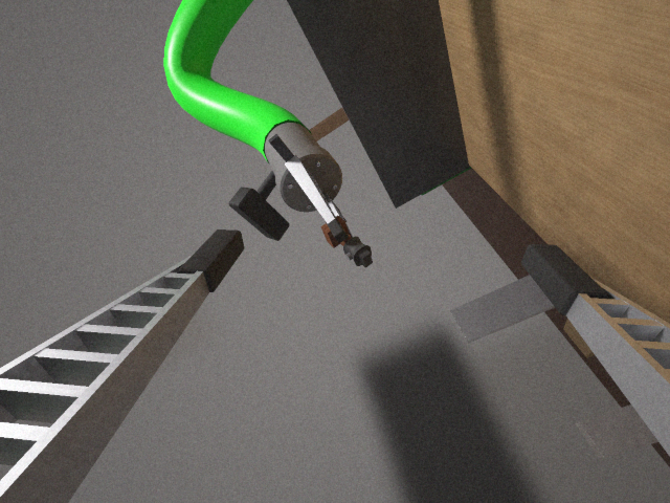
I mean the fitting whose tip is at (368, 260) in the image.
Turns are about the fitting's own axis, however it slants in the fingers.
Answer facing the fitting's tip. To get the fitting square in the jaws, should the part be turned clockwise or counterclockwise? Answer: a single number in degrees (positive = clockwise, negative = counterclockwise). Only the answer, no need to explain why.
-15

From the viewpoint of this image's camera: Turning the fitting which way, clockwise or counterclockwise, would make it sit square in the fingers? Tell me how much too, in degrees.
Counterclockwise, 15°

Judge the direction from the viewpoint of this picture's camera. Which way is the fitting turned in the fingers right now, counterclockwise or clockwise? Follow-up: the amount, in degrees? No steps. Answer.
Clockwise, 15°

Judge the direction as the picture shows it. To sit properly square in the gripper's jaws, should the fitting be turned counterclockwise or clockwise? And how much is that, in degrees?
Counterclockwise, 15°
